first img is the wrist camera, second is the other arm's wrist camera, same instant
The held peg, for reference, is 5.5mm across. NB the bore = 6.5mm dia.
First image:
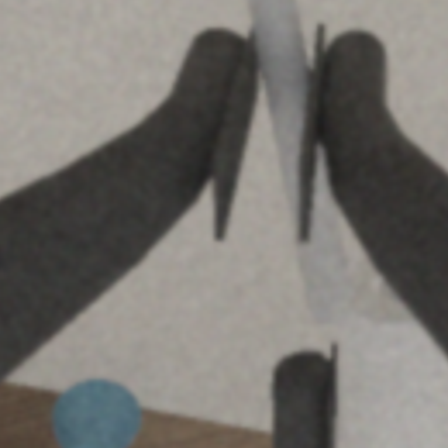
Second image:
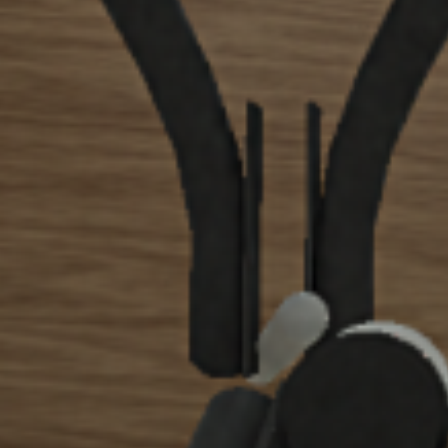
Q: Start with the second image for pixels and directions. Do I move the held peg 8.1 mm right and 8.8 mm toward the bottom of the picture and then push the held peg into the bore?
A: No. Swing the held peg's tail end 12 degrees right and 9 degrees toward the top of the picture, pivoting on its tip. Then make that move, and guide it straight in.
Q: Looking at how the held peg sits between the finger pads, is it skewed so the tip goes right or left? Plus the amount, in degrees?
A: right, 12 degrees
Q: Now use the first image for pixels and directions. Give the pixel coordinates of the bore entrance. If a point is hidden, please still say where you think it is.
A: [404, 284]
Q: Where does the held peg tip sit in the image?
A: [335, 323]
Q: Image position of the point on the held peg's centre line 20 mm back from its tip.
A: [302, 153]
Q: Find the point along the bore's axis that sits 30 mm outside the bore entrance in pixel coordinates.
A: [410, 50]
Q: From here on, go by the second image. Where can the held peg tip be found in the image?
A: [305, 314]
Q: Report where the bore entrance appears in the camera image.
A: [379, 397]
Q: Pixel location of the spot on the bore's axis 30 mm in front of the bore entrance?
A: [394, 377]
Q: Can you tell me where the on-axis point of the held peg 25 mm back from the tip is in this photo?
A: [284, 338]
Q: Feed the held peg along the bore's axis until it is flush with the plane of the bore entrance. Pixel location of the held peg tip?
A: [305, 314]
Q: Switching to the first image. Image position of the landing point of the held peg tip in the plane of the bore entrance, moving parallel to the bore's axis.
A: [335, 326]
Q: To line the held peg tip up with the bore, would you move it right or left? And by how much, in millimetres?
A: right, 8.0 mm
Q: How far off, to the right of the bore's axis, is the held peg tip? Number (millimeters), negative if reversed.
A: -8.0
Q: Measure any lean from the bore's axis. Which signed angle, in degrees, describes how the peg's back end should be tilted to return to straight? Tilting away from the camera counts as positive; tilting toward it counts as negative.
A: -9°
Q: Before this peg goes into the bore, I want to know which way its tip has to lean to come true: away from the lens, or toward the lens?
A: Away from the lens
